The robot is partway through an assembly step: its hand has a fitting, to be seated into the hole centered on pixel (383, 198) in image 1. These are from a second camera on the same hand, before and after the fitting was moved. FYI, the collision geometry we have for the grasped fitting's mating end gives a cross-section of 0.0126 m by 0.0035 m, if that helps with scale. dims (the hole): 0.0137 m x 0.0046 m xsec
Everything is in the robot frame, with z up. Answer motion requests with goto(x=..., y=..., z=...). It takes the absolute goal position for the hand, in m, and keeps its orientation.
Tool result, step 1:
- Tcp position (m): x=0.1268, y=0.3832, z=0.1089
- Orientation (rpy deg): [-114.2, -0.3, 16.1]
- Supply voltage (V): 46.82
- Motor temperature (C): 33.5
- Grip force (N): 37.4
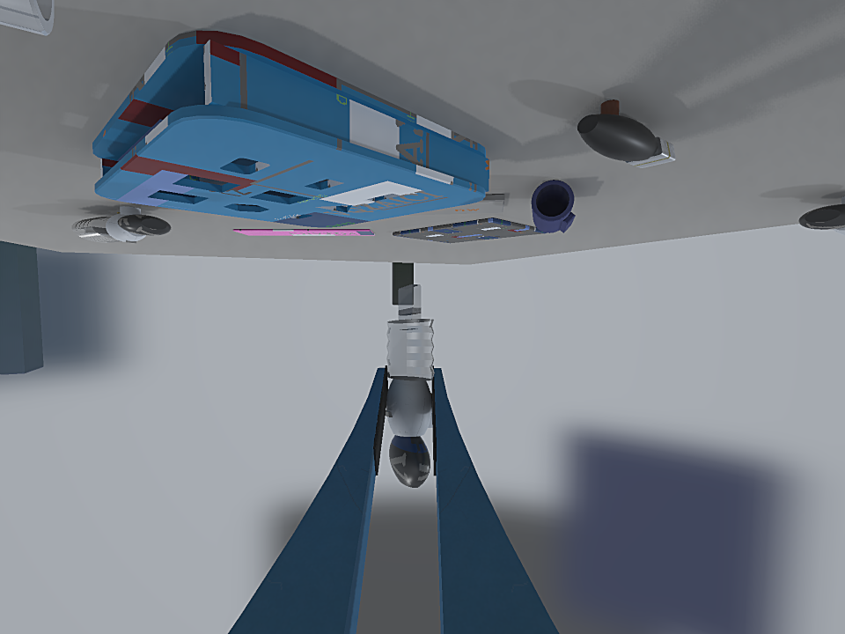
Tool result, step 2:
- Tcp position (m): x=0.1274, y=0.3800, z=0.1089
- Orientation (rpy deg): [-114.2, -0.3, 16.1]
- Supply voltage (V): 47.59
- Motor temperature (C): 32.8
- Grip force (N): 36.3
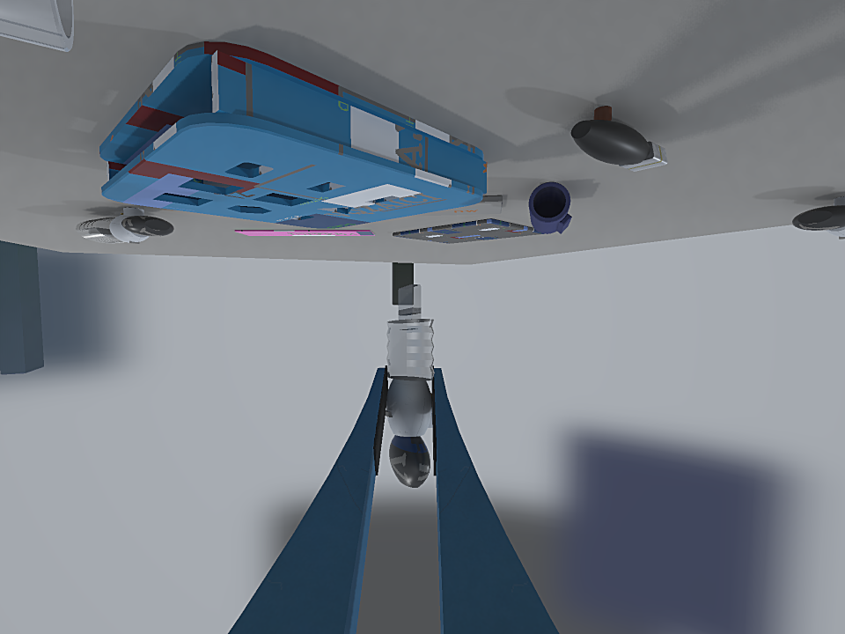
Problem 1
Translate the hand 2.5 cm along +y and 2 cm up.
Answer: goto(x=0.1274, y=0.4050, z=0.1289)
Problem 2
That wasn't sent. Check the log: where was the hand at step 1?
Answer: x=0.1268, y=0.3832, z=0.1089
